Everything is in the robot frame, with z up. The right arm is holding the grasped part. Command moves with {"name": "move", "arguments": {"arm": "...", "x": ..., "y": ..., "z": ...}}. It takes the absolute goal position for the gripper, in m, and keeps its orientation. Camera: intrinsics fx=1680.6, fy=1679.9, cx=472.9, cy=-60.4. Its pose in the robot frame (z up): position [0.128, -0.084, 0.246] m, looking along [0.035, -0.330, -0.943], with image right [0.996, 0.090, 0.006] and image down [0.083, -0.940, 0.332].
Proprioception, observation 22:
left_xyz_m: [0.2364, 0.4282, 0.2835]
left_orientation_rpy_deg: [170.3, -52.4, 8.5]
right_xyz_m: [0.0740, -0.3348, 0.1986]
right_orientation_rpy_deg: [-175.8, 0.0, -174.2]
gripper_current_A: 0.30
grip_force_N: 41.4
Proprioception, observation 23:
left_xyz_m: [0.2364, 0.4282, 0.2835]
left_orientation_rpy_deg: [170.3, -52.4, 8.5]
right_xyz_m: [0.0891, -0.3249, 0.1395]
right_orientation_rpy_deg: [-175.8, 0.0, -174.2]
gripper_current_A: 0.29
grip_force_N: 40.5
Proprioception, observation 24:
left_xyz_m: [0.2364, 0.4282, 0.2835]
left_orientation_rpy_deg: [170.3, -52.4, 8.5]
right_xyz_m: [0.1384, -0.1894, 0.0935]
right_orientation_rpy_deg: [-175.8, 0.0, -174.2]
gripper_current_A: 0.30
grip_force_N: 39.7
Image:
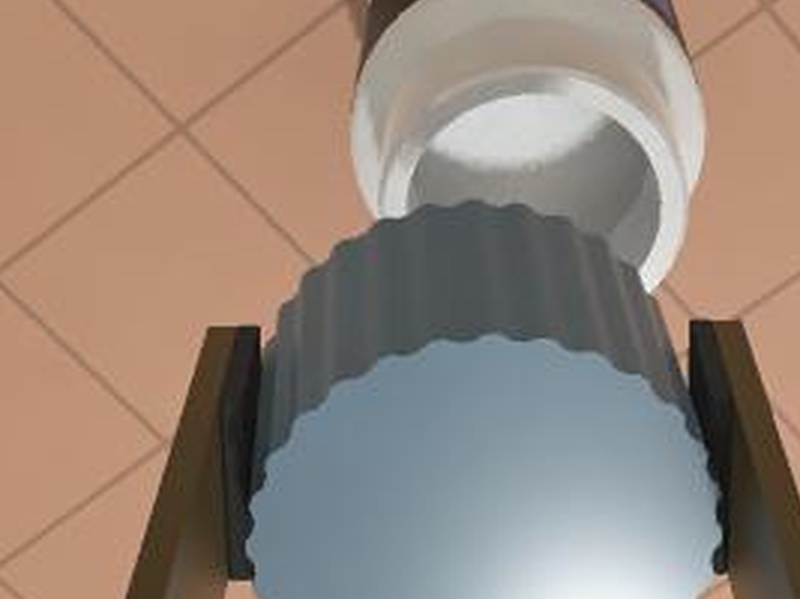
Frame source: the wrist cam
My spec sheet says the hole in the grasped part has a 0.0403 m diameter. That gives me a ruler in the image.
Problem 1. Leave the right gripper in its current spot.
{"name": "move", "arguments": {"arm": "right", "x": 0.1384, "y": -0.1894, "z": 0.0935}}

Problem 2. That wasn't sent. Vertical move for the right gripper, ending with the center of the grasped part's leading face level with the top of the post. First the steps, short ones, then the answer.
Now at [0.1384, -0.1894, 0.0935]
Move by [0.0000, 0.0000, -0.0330]
x: 0.1384 + 0.0000 = 0.1384
y: -0.1894 + 0.0000 = -0.1894
z: 0.0935 - 0.0330 = 0.0605
Answer: {"name": "move", "arguments": {"arm": "right", "x": 0.1384, "y": -0.1894, "z": 0.0605}}
